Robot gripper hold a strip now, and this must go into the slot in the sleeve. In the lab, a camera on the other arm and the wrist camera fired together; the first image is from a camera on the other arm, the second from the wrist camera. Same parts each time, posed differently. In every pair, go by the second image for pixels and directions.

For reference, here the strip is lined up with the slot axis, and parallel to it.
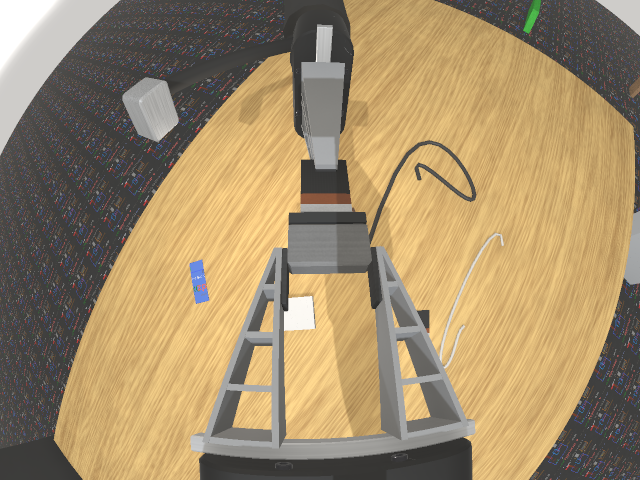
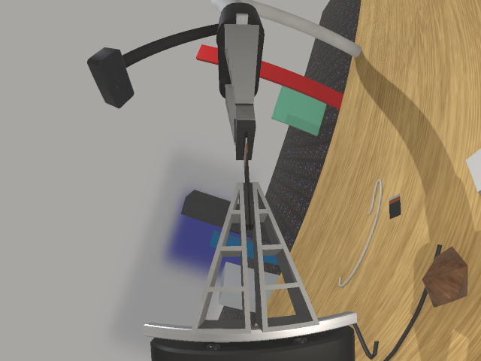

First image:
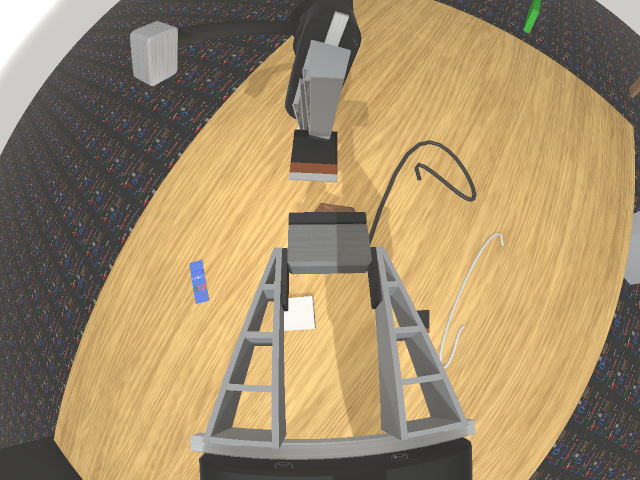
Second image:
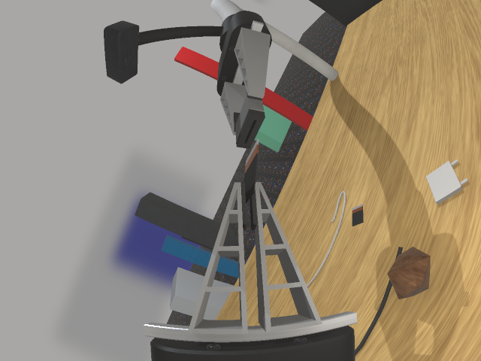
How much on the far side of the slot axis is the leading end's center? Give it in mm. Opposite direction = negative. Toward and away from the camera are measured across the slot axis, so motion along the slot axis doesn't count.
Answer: -6

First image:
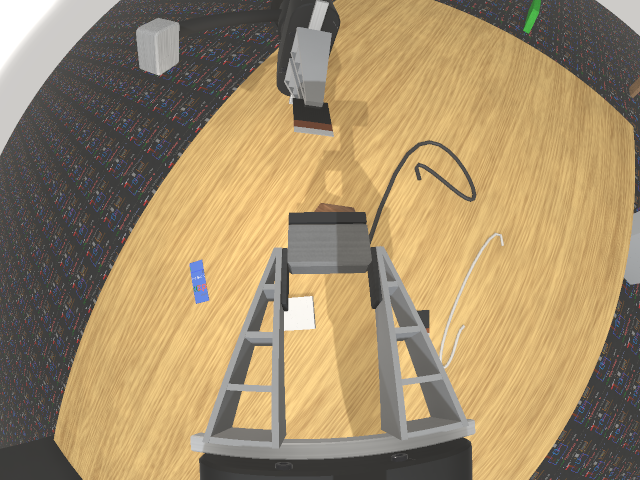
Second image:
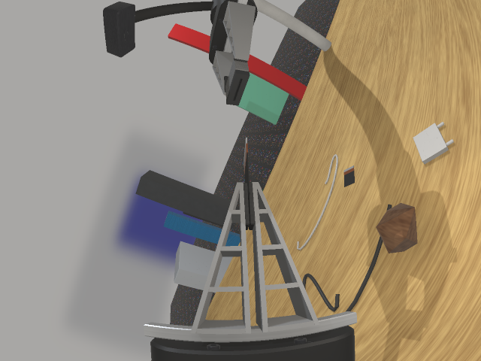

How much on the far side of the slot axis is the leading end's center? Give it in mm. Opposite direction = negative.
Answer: -4

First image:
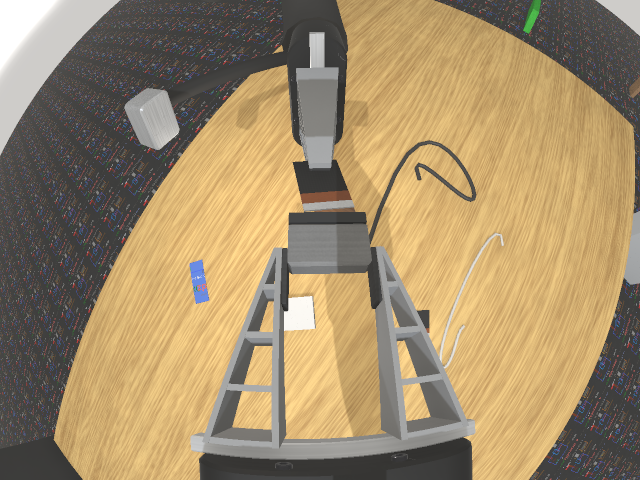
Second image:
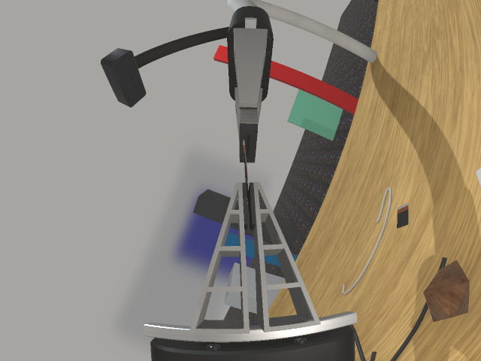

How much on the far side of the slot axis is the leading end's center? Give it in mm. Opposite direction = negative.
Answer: 1

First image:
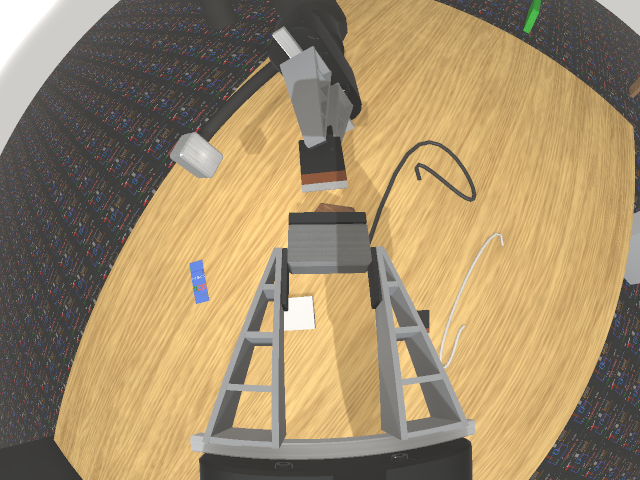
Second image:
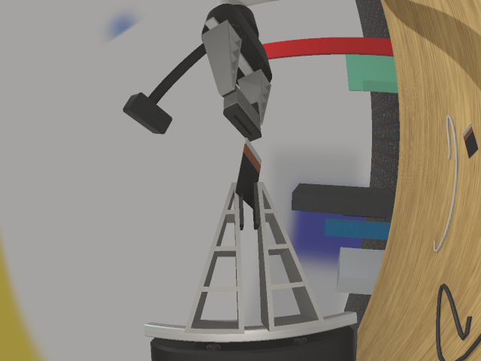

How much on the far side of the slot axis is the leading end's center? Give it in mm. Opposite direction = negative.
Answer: -2

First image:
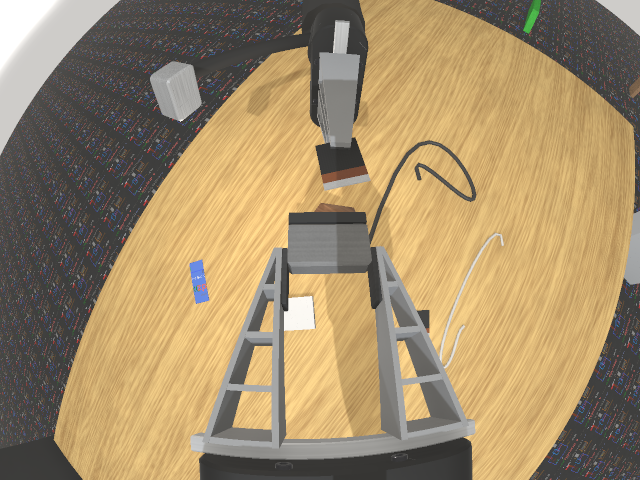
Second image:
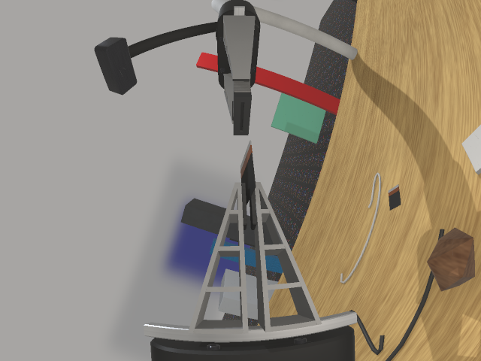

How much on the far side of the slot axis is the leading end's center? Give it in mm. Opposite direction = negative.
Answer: 11
